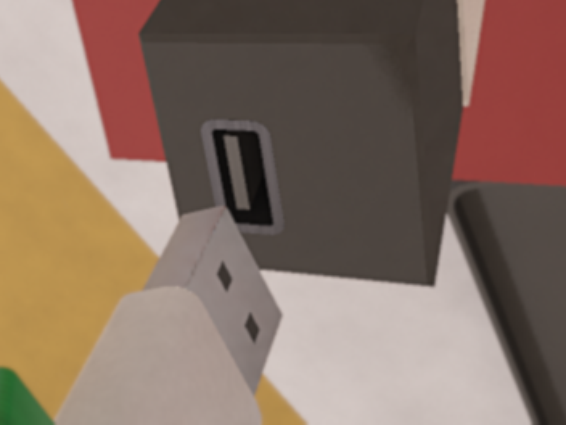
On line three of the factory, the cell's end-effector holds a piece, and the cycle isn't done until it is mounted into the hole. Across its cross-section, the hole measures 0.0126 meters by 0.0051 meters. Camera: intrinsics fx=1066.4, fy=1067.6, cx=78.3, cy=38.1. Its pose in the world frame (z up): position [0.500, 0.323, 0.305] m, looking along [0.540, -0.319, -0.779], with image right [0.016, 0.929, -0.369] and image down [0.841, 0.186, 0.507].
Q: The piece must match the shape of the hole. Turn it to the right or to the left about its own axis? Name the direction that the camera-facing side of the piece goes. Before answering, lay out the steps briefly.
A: Across its tip, its midline runs from (210, 269) to (255, 260)
Matched to the hole, that would run from (208, 262) to (258, 267)
So it's rolled about 19° to the left
=> right
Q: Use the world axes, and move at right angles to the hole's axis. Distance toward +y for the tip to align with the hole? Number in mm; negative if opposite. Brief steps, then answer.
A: Move to the right ≈ -2.1 mm, along [0.21, 0.98, 0.00]
Move away from the viewer ≈ 7.3 mm, along [0.98, -0.21, 0.00]
y: -2.1 × 0.98 + 7.3 × -0.21 = -3.6 mm
=> -3.6
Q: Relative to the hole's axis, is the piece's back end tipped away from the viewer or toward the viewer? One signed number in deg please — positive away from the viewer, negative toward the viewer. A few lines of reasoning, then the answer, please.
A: Tip at (233, 264)
10 mm back along its center line: (199, 341)
If it were straight, that would be at (201, 348)
The difference has a component of 5.9 px toward the viewer
At about 8.27 px/mm, that's 5.9 / 8.27 = 0.7 mm
Its back end leans asin(0.7 / 10) = 4° that way, so its tip points away from the viewer
=> -4
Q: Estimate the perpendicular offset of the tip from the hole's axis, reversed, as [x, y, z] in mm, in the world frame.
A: [6.7, -3.6, 0.0]
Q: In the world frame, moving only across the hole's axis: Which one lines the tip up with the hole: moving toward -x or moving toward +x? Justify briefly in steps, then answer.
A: Move to the right ≈ -2.1 mm, along [0.21, 0.98, 0.00]
Move away from the viewer ≈ 7.3 mm, along [0.98, -0.21, 0.00]
x: -2.1 × 0.21 + 7.3 × 0.98 = 6.7 mm
=> +x
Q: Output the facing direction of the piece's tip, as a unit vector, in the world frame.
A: [0.08, 0.02, -1.00]
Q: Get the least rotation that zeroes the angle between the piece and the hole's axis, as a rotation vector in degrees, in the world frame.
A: [-1, 4, 0]
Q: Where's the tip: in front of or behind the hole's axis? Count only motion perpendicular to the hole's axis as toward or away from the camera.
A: in front
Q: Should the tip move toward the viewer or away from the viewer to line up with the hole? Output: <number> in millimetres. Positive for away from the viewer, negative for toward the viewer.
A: 7.3
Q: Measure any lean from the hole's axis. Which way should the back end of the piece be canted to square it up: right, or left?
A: It should be canted right.
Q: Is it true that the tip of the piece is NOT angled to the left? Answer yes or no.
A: yes
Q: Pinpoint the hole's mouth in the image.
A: (243, 178)
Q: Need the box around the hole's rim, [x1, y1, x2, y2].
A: [210, 128, 274, 226]
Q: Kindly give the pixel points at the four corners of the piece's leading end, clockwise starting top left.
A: (180, 213), (225, 203), (284, 315), (239, 322)
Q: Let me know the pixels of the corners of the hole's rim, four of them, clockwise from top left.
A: (210, 128), (258, 130), (274, 226), (228, 223)
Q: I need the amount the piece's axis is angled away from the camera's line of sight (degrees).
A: 41
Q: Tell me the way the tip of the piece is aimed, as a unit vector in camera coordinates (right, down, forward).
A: [0.38, -0.44, 0.81]
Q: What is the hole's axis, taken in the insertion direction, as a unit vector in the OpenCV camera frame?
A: [0.37, -0.51, 0.78]
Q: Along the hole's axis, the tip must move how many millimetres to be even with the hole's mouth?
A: 19.5 mm
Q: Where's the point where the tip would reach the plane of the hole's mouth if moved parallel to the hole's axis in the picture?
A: (282, 135)
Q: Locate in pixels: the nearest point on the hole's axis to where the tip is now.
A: (190, 307)
